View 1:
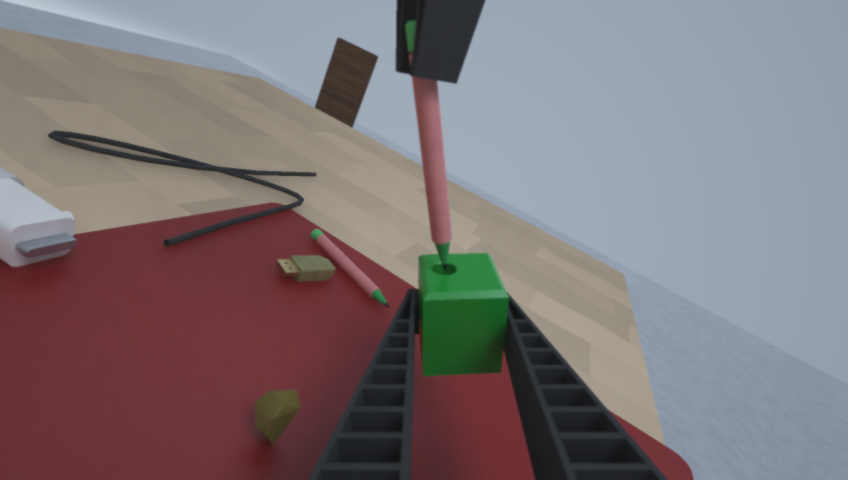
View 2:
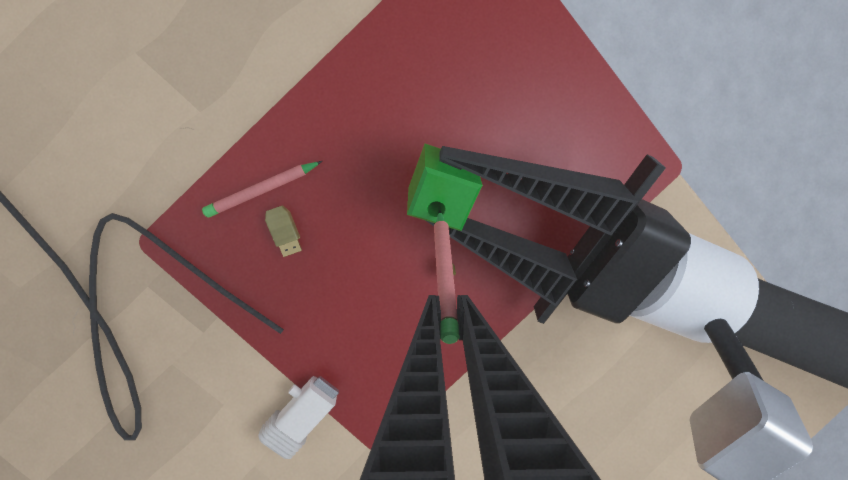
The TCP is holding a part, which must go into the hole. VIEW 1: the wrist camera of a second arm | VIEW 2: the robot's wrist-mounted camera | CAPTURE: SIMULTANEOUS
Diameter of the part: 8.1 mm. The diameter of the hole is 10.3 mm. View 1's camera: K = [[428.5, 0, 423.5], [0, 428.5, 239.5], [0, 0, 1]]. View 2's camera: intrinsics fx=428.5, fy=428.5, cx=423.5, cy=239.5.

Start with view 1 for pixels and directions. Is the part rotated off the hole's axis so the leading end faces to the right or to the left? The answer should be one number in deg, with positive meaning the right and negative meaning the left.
7
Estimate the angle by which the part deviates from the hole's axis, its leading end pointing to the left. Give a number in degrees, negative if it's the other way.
-7
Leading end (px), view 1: (445, 270)
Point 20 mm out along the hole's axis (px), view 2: (437, 227)
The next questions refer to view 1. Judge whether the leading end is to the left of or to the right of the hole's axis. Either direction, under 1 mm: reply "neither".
neither
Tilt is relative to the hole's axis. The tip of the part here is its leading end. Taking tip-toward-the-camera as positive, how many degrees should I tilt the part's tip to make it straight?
4 degrees
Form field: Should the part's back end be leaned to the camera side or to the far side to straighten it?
The back end should be leaned 4° to the far side.
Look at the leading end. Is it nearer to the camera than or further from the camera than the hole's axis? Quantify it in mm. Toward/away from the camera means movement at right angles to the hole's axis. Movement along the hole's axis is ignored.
Nearer, 2.1 mm
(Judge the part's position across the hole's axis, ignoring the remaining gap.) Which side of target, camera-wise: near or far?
Near.
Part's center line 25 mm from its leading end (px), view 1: (439, 216)
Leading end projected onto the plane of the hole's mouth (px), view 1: (445, 270)
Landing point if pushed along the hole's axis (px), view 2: (439, 210)
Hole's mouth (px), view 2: (436, 209)
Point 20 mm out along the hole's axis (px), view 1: (445, 224)
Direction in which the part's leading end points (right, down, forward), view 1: [0.11, 0.86, 0.49]
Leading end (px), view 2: (439, 210)
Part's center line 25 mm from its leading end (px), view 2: (442, 238)
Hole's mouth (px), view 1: (444, 268)
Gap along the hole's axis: 0.2 mm
